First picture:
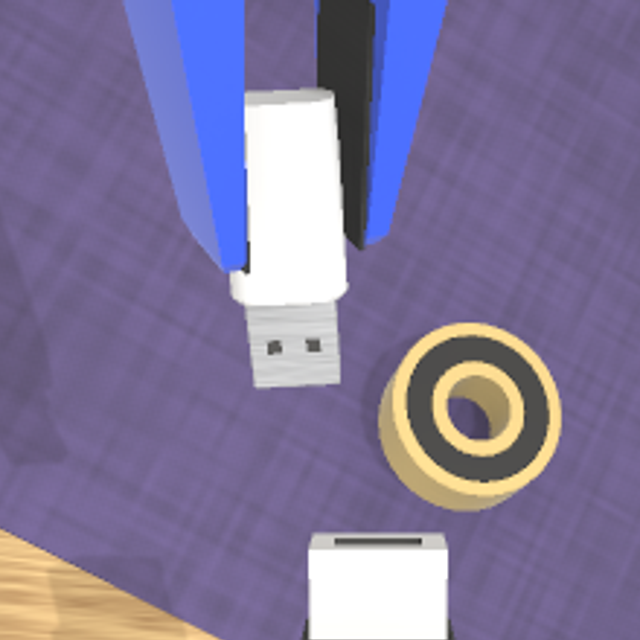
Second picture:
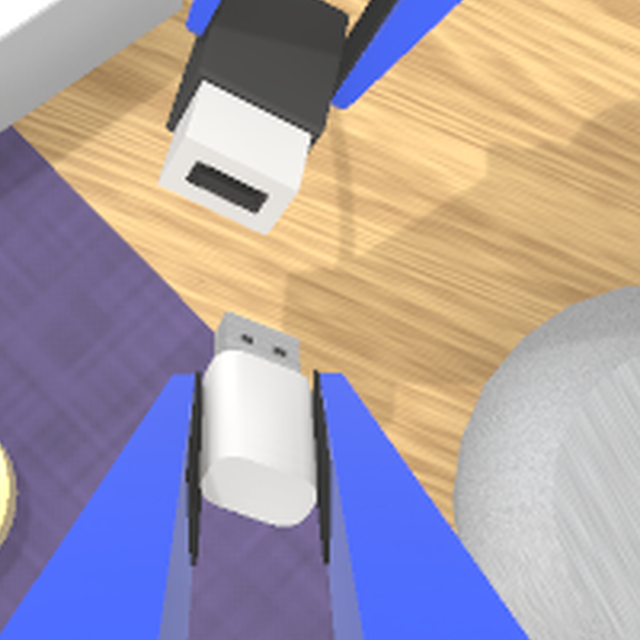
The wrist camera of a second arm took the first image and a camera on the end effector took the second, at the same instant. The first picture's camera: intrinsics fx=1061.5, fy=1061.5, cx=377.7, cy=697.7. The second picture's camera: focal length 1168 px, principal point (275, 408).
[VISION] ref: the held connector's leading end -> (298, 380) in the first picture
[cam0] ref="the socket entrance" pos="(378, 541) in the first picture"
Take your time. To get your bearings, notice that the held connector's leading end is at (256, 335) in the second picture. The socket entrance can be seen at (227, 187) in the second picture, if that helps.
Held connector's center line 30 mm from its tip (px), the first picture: (276, 144)
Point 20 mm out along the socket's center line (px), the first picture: (378, 398)
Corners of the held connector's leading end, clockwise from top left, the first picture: (256, 376), (340, 371), (340, 384), (254, 389)
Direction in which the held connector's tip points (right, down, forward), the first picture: [0.04, 0.77, 0.63]
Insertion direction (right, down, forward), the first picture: [0.00, 0.94, 0.33]
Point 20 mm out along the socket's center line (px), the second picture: (200, 282)
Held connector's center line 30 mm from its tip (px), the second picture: (258, 465)
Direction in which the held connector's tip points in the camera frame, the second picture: [-0.02, -0.62, 0.79]
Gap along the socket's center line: 22.2 mm
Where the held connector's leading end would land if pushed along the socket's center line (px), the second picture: (281, 229)
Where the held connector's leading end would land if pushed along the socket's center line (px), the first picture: (302, 537)
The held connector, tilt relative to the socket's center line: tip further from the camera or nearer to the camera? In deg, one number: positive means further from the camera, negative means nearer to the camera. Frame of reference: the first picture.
20
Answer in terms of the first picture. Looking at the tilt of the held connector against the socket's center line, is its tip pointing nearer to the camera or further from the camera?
Further
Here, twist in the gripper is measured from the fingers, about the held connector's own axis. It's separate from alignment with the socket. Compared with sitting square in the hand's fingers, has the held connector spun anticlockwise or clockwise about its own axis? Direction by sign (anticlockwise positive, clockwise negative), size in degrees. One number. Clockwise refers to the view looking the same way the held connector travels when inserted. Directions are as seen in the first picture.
-26
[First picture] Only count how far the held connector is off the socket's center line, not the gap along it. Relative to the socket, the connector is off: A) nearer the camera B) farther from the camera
B
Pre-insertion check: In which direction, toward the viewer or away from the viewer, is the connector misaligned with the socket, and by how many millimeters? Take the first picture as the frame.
Away from the viewer, 3.4 mm
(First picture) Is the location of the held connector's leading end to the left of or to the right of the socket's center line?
Left
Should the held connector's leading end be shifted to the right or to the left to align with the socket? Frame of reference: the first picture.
Right
